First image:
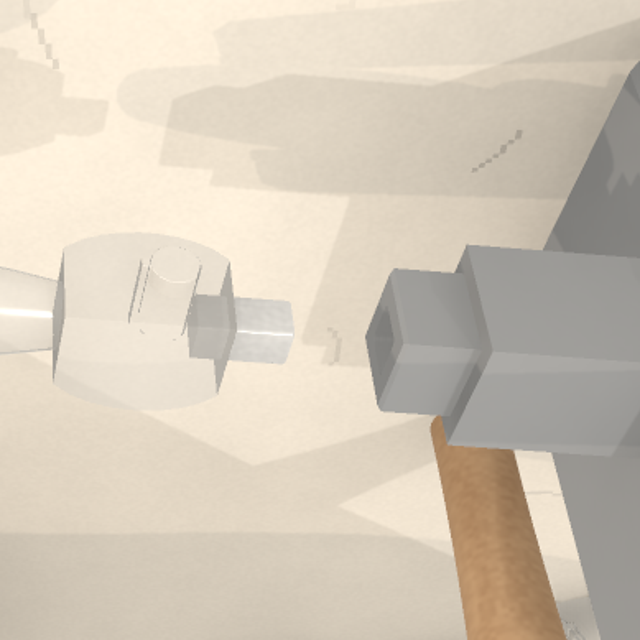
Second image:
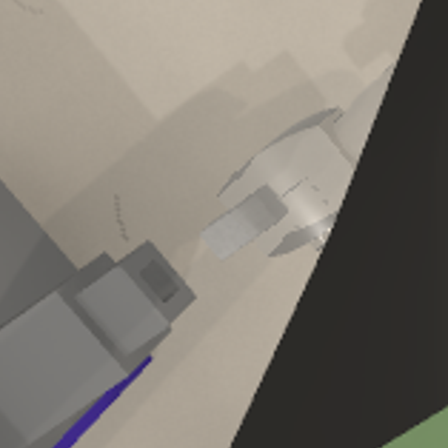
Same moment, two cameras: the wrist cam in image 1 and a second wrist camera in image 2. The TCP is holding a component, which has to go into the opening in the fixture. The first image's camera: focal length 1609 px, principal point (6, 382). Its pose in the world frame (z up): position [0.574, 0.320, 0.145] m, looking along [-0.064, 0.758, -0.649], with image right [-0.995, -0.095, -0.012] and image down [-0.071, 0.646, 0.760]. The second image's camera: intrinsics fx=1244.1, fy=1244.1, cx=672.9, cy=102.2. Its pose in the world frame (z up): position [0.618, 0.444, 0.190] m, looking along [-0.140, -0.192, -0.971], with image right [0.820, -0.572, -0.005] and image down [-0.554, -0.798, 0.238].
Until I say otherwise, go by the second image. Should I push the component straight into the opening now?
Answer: Yes. It's lined up and straight, so guide it straight in.
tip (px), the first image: (287, 332)
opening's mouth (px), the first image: (383, 339)
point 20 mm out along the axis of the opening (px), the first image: (180, 324)
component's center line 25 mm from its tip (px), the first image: (31, 313)
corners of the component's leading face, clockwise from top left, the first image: (290, 299), (295, 334), (284, 366), (279, 331)
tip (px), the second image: (216, 241)
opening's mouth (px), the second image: (159, 281)
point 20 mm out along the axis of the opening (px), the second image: (279, 197)
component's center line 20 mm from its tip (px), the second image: (338, 156)
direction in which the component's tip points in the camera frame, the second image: [-0.82, 0.55, 0.14]
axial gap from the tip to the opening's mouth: 9.5 mm
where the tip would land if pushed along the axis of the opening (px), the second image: (159, 281)
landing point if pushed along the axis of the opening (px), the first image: (383, 340)

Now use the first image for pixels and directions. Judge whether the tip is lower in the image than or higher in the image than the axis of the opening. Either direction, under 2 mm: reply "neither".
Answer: neither
